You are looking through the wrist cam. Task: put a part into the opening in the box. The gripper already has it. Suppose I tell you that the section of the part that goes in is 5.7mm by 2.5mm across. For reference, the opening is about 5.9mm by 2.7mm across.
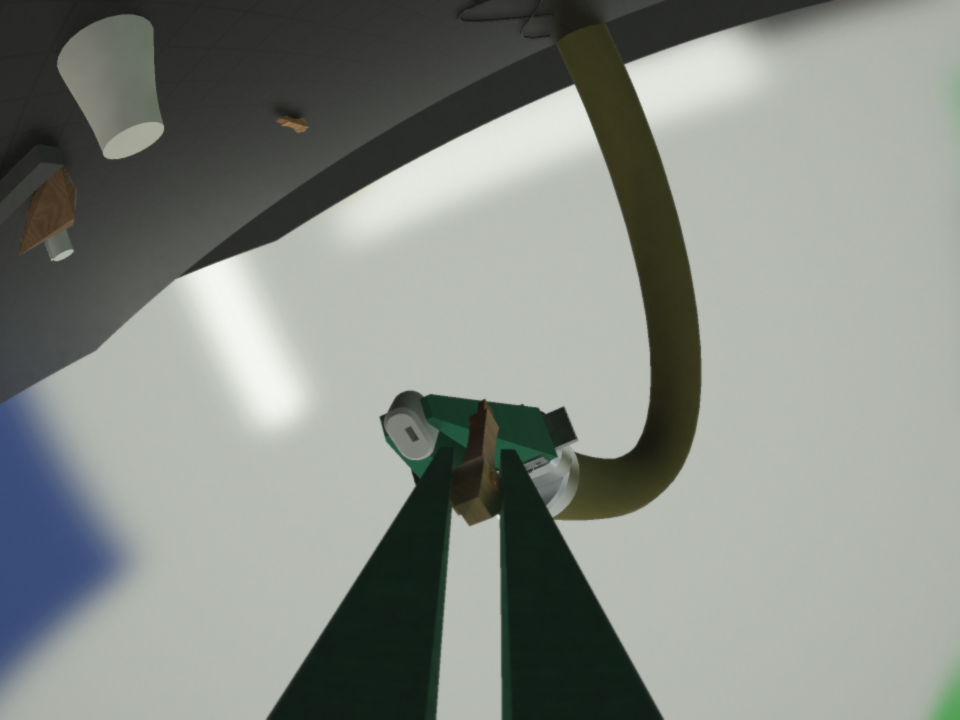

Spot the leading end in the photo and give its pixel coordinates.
x=485, y=405

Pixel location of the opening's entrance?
x=411, y=434

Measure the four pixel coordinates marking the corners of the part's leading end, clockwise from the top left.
x=479, y=401, x=485, y=398, x=492, y=410, x=486, y=412

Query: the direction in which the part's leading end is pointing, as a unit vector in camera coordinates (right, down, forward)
[0.06, -0.36, 0.93]

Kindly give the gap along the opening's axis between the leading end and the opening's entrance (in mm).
0.9

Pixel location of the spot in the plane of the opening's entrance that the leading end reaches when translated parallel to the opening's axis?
x=486, y=404

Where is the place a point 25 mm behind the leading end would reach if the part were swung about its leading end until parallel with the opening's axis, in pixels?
x=481, y=443

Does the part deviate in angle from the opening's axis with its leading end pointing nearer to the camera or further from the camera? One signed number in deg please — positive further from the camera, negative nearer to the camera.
-1

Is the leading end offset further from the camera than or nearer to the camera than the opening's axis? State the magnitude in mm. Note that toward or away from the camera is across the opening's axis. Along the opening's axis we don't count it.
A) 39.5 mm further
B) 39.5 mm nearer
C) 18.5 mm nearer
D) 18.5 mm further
C

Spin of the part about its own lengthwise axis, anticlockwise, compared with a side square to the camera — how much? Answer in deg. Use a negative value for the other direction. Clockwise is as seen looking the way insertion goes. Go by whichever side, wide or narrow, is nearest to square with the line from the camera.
34

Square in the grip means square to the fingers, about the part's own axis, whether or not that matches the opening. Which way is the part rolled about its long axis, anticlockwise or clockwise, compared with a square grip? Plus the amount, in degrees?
30° anticlockwise

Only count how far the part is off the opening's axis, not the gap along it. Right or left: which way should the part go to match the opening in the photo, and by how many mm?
Left, 21.8 mm

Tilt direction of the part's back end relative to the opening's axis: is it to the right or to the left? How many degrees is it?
0°
